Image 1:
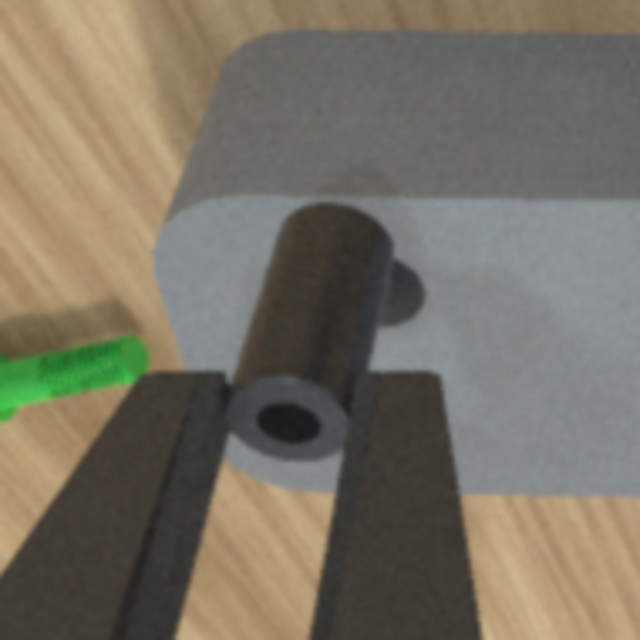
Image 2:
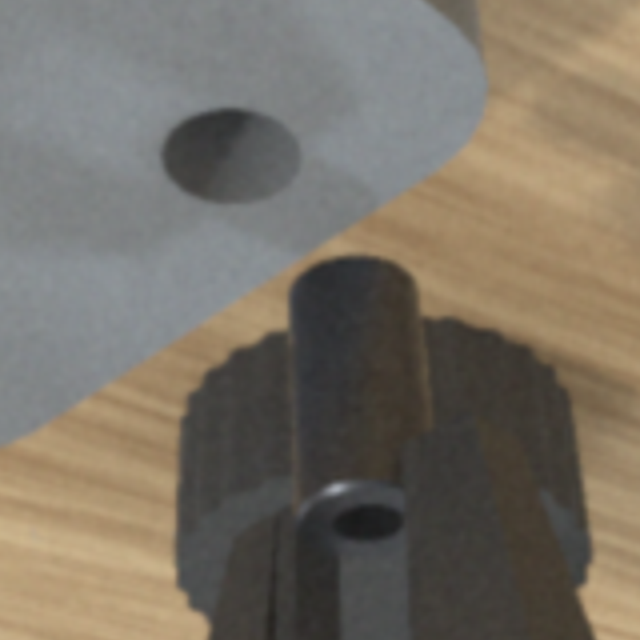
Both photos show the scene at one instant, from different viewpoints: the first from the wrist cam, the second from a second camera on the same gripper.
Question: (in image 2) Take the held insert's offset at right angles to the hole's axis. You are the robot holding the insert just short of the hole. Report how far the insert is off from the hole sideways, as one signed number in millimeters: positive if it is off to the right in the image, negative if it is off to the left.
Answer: +9 mm
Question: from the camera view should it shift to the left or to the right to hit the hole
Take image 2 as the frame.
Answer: to the left
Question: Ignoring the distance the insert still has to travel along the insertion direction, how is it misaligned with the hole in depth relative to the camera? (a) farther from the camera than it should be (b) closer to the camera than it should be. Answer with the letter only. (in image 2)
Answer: a
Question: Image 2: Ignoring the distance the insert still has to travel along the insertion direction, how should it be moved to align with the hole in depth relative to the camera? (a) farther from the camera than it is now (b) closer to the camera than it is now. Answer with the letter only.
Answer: b
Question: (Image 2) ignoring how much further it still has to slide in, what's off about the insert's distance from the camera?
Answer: it's too far
